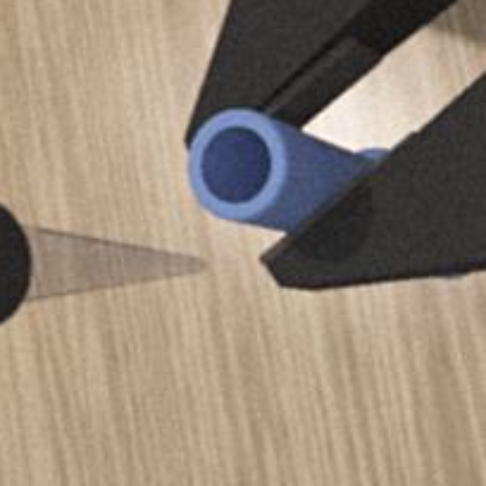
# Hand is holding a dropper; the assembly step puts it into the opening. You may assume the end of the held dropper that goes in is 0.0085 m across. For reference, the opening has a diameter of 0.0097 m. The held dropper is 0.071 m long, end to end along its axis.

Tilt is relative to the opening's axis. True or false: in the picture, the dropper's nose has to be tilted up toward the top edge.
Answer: False

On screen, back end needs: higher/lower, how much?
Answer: Higher, 4°

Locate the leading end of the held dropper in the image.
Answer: (200, 265)

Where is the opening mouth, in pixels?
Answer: (235, 164)

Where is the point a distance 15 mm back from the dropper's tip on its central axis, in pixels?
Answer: (120, 264)

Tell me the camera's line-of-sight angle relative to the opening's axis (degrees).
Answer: 32

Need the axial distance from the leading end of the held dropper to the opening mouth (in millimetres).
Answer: 3

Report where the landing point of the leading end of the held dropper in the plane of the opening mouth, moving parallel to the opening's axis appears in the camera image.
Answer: (215, 267)
